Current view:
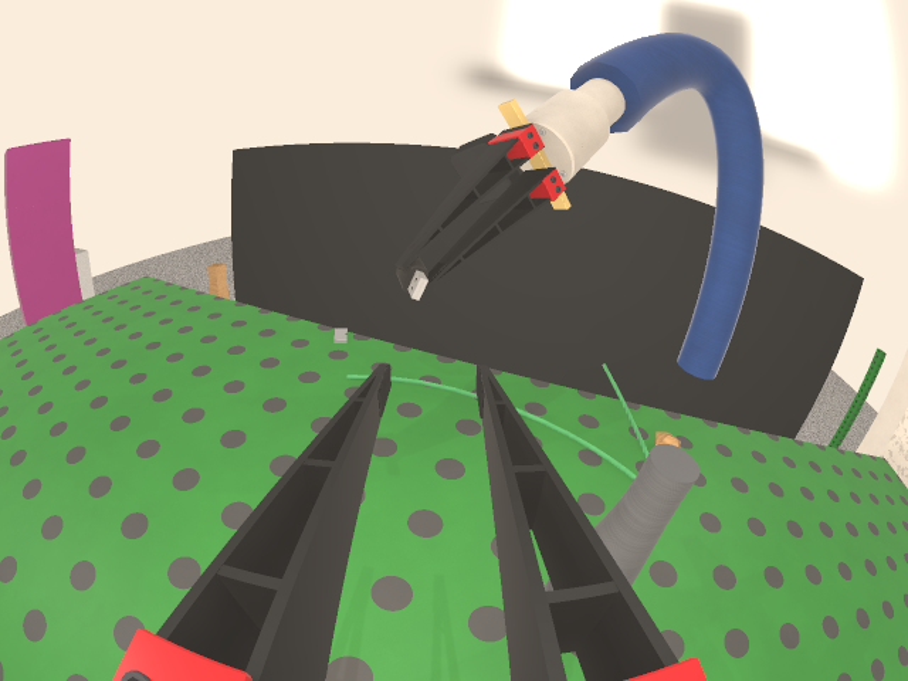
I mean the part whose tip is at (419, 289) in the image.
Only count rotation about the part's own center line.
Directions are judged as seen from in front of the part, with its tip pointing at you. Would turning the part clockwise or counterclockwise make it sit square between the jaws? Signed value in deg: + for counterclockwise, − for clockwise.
-29.4
